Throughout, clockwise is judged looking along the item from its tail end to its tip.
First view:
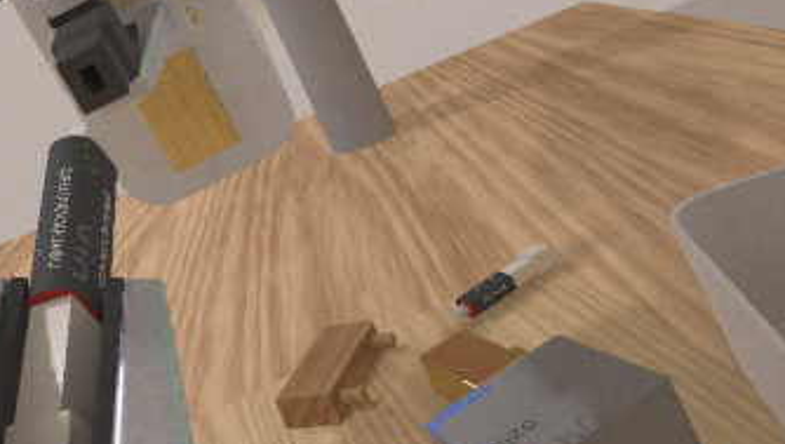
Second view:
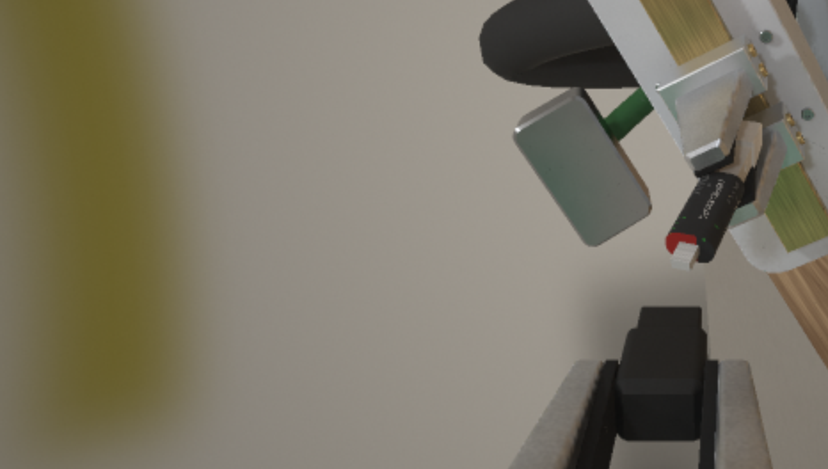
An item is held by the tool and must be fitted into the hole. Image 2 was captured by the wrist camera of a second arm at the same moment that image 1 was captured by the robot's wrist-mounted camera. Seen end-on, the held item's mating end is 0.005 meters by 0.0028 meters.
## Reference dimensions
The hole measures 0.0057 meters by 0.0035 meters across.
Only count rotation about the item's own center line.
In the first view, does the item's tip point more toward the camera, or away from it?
Away

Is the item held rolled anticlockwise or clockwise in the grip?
Anticlockwise
